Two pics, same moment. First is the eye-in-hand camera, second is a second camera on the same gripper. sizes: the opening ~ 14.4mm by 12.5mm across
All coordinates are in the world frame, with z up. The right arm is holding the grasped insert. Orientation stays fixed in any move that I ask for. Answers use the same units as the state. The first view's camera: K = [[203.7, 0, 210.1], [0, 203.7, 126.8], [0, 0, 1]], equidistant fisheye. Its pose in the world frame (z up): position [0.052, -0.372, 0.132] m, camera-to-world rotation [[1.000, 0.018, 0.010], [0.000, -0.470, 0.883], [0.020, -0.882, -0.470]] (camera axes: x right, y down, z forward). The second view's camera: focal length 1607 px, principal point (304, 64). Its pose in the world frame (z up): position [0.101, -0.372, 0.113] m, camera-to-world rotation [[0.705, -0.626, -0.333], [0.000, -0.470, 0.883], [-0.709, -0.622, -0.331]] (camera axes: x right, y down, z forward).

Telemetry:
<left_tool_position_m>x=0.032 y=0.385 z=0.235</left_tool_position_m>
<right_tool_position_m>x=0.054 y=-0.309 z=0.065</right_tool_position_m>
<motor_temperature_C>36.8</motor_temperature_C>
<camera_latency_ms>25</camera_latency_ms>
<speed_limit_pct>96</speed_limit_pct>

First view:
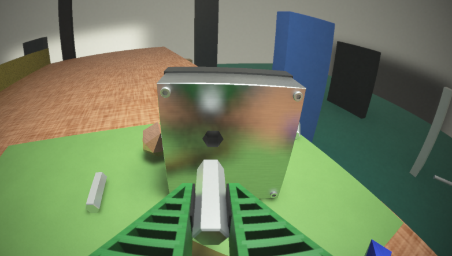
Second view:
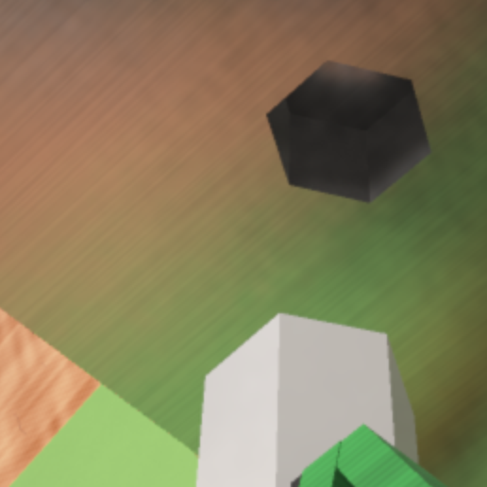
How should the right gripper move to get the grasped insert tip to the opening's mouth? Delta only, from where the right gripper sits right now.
x=0.002 y=0.034 z=-0.003
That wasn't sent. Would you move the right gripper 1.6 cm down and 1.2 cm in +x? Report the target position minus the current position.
x=0.012 y=0.000 z=-0.016
